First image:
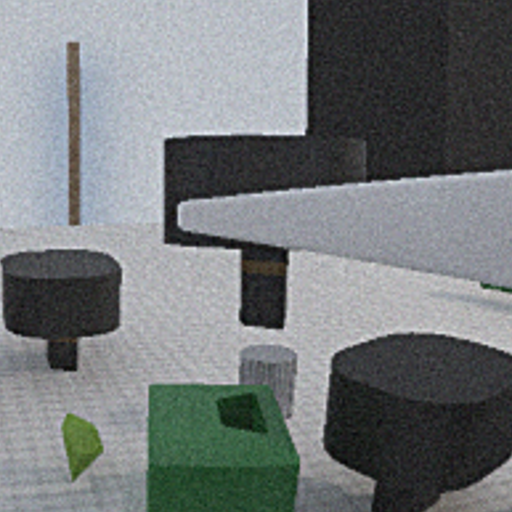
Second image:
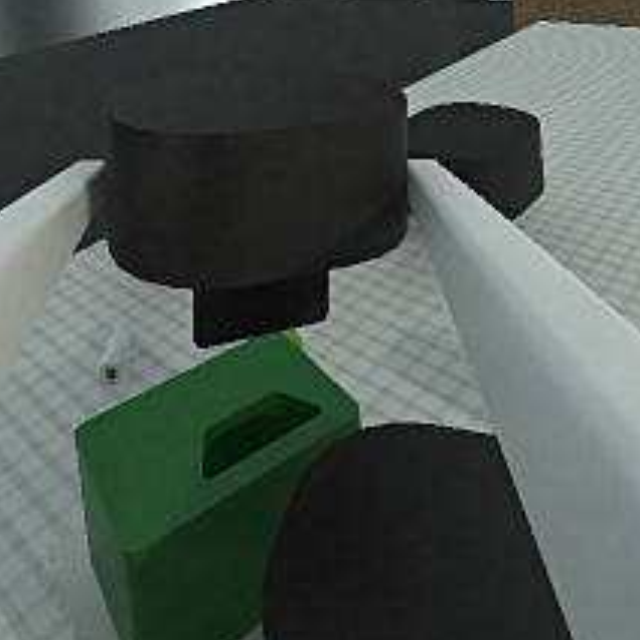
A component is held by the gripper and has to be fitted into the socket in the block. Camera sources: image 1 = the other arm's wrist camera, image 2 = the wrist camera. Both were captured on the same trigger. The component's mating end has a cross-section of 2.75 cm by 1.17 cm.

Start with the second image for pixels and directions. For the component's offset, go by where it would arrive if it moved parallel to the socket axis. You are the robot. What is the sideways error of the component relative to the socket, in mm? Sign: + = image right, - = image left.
+2.7 mm

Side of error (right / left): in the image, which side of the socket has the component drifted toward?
Right

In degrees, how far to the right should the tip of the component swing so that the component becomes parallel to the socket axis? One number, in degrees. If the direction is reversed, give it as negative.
6

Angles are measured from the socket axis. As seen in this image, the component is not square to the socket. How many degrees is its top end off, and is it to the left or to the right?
6 degrees, to the right

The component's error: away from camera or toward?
Toward the camera.

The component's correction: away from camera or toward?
Away from the camera.

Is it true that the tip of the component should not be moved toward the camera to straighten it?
Yes

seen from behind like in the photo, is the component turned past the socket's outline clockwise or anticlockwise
clockwise

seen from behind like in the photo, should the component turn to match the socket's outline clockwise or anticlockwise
anticlockwise

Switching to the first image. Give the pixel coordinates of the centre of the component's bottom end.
(263, 320)

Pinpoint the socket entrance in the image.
(240, 412)

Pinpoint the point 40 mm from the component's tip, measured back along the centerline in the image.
(266, 164)

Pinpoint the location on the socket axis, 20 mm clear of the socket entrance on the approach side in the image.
(244, 341)

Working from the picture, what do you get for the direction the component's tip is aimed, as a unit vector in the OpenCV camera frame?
[0.00, 0.99, 0.12]

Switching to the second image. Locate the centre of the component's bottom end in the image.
(255, 320)

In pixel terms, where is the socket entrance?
(253, 426)

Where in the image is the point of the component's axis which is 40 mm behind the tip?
(254, 121)

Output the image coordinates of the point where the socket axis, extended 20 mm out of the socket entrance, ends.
(244, 335)

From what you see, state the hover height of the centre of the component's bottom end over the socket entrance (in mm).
25.5 mm

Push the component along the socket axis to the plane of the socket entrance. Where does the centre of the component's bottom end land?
(268, 439)

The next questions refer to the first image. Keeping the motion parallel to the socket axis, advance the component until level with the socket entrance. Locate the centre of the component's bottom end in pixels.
(257, 411)
